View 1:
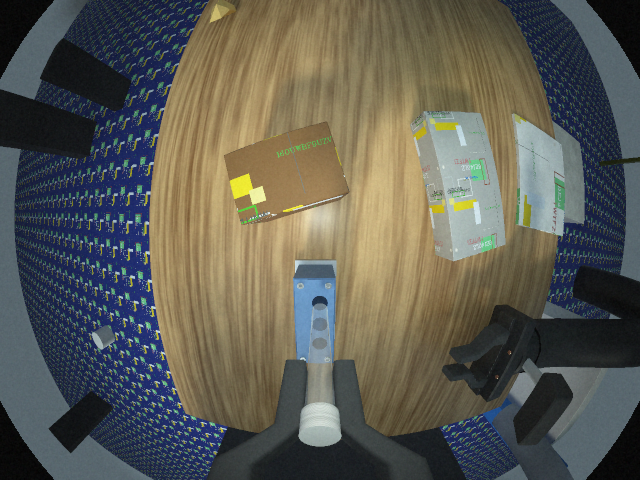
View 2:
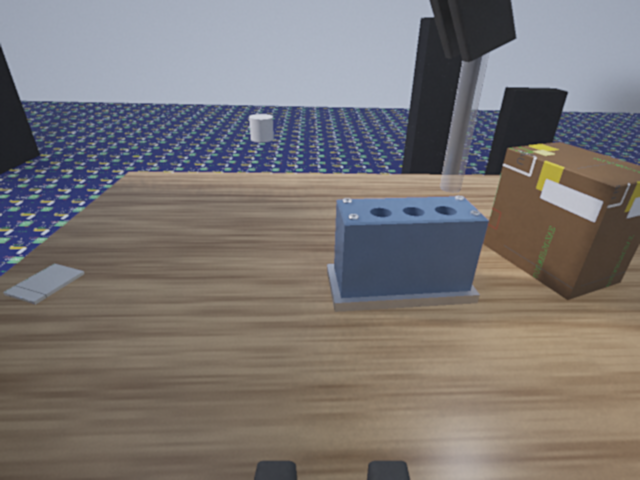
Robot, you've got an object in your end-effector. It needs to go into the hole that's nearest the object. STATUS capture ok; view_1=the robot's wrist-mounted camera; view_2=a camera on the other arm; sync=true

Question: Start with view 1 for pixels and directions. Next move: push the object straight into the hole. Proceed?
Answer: Yes. It's lined up and straight, so slide it straight in.
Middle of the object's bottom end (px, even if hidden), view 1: (320, 309)
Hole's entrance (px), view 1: (319, 303)
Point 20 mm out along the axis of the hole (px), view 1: (319, 314)
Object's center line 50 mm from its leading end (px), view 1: (320, 349)
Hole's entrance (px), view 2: (445, 210)
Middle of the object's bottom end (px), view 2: (450, 189)
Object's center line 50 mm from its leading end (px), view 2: (469, 89)
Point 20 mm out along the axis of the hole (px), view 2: (452, 176)
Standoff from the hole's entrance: 12.7 mm
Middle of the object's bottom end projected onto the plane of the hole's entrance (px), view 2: (446, 210)
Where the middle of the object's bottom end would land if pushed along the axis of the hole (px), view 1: (320, 302)
